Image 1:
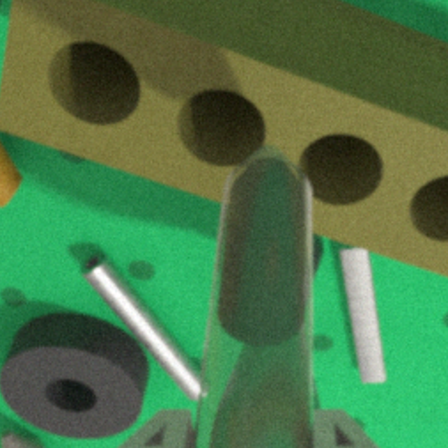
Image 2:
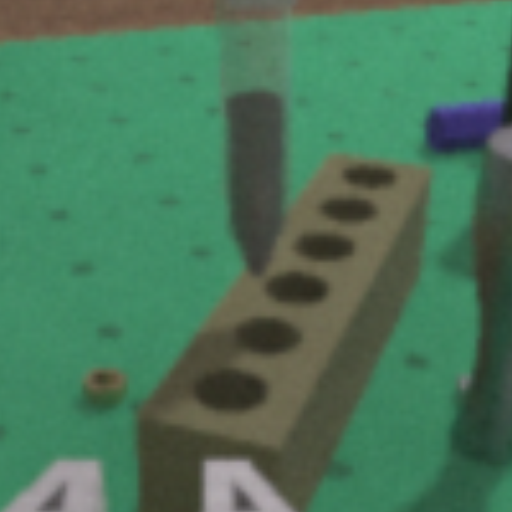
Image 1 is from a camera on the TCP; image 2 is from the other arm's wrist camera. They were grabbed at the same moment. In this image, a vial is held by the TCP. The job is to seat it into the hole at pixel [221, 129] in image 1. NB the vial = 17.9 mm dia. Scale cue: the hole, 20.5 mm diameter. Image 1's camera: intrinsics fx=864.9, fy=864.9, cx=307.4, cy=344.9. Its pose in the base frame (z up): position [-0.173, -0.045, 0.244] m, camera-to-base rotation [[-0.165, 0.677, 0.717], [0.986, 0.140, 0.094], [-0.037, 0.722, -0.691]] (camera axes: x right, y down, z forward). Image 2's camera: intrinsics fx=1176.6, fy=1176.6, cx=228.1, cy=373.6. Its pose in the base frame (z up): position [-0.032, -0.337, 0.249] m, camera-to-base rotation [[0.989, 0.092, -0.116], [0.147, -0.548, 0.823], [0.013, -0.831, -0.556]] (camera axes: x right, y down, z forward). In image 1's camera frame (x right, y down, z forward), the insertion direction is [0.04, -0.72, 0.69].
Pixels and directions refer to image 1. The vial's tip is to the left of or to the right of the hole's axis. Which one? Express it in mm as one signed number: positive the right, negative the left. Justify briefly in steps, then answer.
Tip at (270, 153), hole at (221, 129)
Gap along the axis ≈ 12.6 mm
Pushed straight in, it lands at (274, 121)
Its miss has a component of 50.6 px to the right
Scale that way ≈ 4.41 px/mm
Offset = 50.6 / 4.41 = 11.5 mm
Answer: +11.5
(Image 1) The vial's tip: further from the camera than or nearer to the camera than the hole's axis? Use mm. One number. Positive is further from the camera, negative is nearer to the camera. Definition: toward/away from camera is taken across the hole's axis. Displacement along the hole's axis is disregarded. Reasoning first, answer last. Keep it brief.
Image 1: tip at (270, 153), hole at (221, 129)
Image 2: tip at (257, 276), hole at (266, 335)
Let g be the gap along the axis, d the offset away from image 1's camera, and s the offset to the right in image 1
s ≈ 11.5 mm
In image 1 it looks 2.6 mm out along the axis: 0.55 g + 0.84 d - 0.04 s = 2.6
In image 2 it looks 17.0 mm out along the axis: 0.85 g - 0.06 d + 0.52 s = 17.0
Solving: g = 12.6 mm, d = -4.6 mm
Answer: -4.6
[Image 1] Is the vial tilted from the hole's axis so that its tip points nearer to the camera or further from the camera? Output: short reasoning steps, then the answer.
Tip at (270, 153)
50 mm back along its center line: (261, 305)
If it were straight, that would be at (251, 313)
The difference has a component of 9.4 px nearer to the camera
At about 4.08 px/mm, that's 9.4 / 4.08 = 2.3 mm
Its rear end leans asin(2.3 / 50) = 3° that way, so its tip points further from the camera
Answer: further
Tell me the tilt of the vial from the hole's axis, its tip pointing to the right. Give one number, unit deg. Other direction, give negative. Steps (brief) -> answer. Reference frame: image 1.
Tip at (270, 153)
50 mm back along its center line: (261, 305)
If it were straight, that would be at (251, 313)
The difference has a component of 8.2 px to the right
At about 5.69 px/mm, that's 8.2 / 5.69 = 1.4 mm
Its rear end leans asin(1.4 / 50) = 2° that way, so its tip points to the left
Answer: -2
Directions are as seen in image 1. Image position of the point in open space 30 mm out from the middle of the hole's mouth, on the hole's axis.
(206, 209)
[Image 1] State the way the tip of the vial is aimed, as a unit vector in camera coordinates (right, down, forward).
[0.00, -0.69, 0.72]
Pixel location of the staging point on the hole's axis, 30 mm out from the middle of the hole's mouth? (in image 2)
(269, 241)
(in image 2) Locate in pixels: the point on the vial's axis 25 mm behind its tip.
(256, 195)
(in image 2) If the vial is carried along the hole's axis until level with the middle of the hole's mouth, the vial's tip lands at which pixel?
(256, 314)
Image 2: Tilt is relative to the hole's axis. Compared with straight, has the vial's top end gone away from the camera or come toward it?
Away
